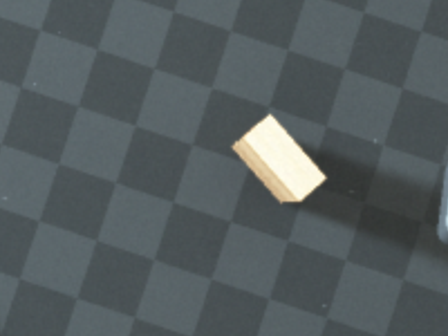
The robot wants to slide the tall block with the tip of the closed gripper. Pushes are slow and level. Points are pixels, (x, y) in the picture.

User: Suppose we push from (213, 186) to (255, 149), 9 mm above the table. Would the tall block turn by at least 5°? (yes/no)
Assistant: yes
